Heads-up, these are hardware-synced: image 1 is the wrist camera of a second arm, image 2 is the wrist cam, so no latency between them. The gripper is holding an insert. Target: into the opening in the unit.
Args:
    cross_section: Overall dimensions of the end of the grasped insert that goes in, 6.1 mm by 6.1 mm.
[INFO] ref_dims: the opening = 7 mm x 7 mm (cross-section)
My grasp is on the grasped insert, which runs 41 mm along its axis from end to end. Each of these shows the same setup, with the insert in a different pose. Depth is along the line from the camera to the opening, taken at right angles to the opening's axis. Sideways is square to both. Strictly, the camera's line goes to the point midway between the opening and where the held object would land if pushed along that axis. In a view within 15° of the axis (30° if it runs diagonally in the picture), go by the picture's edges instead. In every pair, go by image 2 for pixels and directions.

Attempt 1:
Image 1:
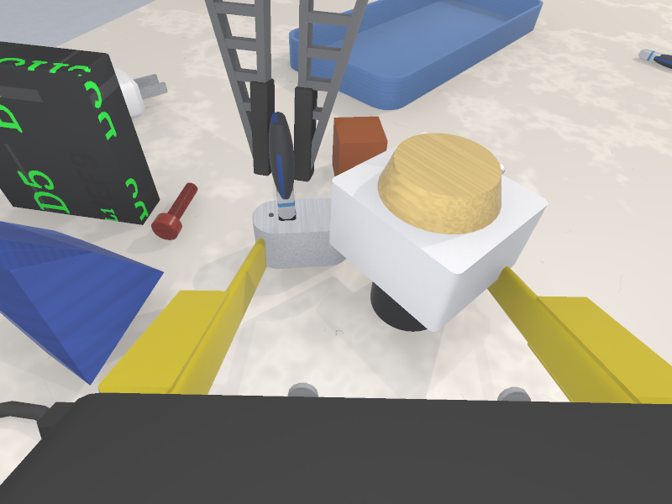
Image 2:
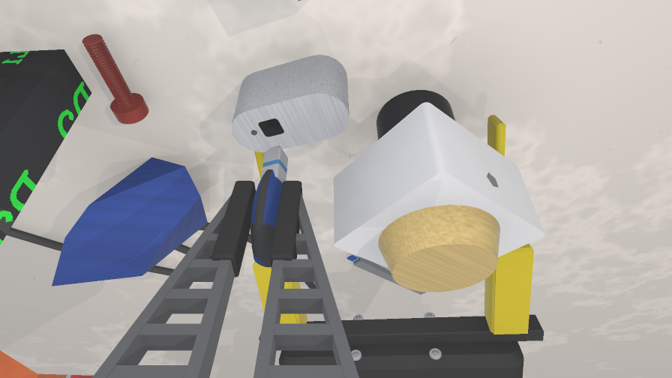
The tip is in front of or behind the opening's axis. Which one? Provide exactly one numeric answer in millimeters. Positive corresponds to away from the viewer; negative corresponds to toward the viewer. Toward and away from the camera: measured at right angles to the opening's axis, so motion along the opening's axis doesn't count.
5.0
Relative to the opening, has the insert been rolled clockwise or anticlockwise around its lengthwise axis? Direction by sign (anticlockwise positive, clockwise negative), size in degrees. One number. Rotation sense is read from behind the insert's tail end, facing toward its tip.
3.5
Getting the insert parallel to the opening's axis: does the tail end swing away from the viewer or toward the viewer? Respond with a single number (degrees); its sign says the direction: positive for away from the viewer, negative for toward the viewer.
-2.0
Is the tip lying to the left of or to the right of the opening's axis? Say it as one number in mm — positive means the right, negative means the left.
2.8
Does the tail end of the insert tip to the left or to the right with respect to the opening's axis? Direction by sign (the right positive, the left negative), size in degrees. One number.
-0.2
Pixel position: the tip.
(277, 149)
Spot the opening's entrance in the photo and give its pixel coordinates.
(271, 128)

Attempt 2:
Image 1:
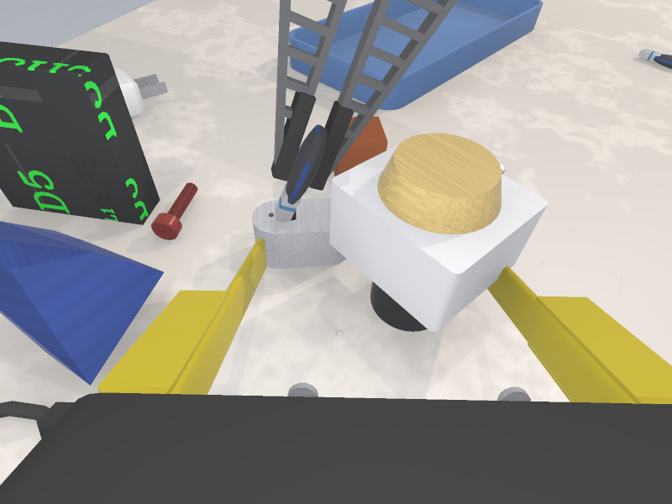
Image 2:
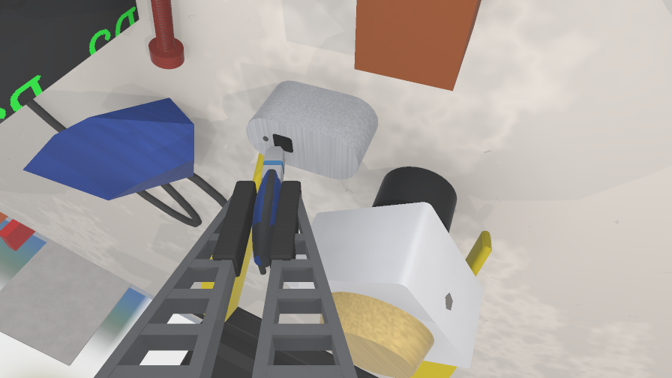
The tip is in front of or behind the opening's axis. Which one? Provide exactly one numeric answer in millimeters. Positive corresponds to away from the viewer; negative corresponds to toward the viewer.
4.0
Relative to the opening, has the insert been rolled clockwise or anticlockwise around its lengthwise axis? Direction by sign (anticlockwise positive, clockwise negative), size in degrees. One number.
0.0
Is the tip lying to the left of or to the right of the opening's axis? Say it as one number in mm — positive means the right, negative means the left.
-0.7
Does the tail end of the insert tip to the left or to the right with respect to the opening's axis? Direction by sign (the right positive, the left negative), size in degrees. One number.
19.3
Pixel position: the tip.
(276, 149)
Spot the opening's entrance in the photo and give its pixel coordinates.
(283, 143)
